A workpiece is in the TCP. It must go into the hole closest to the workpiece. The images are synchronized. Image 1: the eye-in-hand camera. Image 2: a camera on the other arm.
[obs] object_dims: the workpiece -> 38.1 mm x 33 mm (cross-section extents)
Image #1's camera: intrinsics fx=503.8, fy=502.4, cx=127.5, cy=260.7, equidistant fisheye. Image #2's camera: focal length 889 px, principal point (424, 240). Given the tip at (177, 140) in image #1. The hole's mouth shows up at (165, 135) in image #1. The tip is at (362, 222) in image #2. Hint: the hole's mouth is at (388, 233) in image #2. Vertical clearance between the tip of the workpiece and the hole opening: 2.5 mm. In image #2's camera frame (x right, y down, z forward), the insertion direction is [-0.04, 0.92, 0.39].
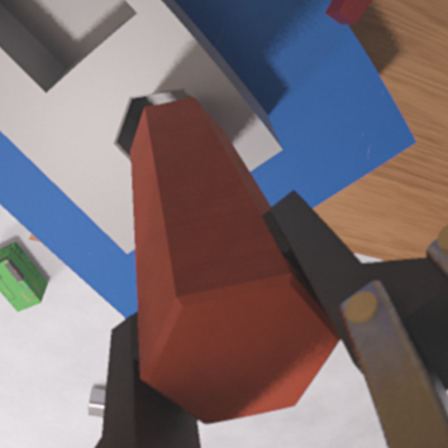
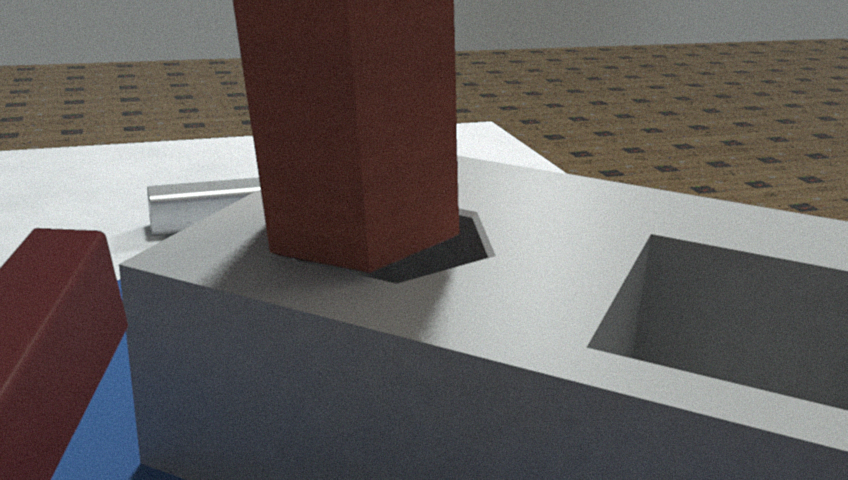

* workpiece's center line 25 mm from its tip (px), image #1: (184, 162)
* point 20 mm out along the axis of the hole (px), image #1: (162, 156)
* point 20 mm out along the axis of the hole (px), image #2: (390, 129)
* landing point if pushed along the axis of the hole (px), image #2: (361, 235)
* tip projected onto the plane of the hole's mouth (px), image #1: (177, 138)
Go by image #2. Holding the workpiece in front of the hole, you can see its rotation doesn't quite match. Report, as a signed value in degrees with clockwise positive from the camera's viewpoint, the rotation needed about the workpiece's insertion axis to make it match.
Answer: +2 degrees
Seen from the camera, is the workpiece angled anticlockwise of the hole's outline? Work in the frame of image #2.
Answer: Yes
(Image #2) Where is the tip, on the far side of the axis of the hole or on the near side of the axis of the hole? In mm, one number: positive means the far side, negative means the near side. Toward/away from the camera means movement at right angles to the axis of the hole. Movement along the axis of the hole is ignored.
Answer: -1.1
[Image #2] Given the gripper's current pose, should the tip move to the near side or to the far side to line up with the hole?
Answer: far side
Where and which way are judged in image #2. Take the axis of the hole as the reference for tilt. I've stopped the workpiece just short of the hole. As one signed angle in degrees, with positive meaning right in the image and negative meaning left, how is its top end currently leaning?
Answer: -5°
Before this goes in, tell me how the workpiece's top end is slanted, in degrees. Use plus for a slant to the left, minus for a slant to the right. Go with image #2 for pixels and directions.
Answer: +5°
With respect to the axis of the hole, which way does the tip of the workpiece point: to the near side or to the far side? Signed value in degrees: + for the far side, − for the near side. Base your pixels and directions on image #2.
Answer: 7
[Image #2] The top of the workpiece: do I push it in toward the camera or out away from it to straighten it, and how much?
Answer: Out away from the camera, 7 degrees
